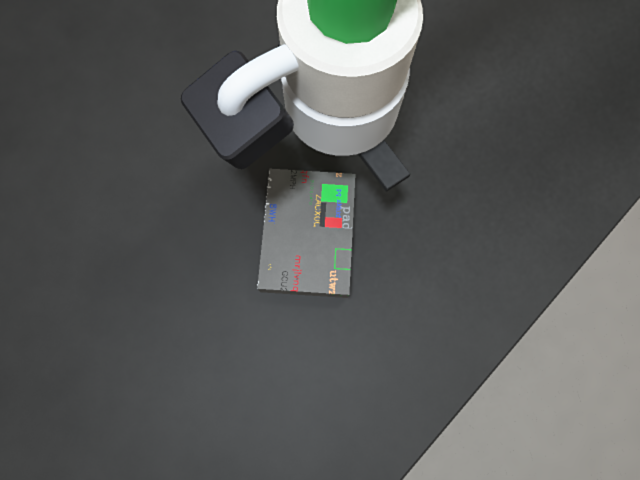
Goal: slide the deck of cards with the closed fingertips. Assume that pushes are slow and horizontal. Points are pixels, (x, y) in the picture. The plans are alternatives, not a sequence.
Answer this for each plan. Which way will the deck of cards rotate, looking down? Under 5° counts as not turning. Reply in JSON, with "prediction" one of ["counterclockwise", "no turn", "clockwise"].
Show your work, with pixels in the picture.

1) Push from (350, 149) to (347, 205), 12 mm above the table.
Center of mass: (308, 232)
Looking along the push, its line passes 30 mm left of the center of mass.
Pushing on the left turns it clockwise.
Answer: {"prediction": "clockwise"}

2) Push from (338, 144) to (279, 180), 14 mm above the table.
Center of mass: (308, 232)
Looking along the push, its line passes 47 mm right of the center of mass.
Pushing on the right turns it counterclockwise.
Answer: {"prediction": "counterclockwise"}

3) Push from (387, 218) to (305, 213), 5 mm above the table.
Center of mass: (308, 232)
Looking along the push, its line passes 17 mm right of the center of mass.
Pushing on the right turns it counterclockwise.
Answer: {"prediction": "counterclockwise"}

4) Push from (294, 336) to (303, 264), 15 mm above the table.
Center of mass: (308, 232)
The line of the push goes through the center of mass.
That leaves almost no lever to turn it.
Answer: {"prediction": "no turn"}

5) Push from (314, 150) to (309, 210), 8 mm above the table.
Center of mass: (308, 232)
The line of the push goes through the center of mass.
That leaves almost no lever to turn it.
Answer: {"prediction": "no turn"}

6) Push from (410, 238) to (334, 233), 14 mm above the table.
Center of mass: (308, 232)
The line of the push goes through the center of mass.
That leaves almost no lever to turn it.
Answer: {"prediction": "no turn"}
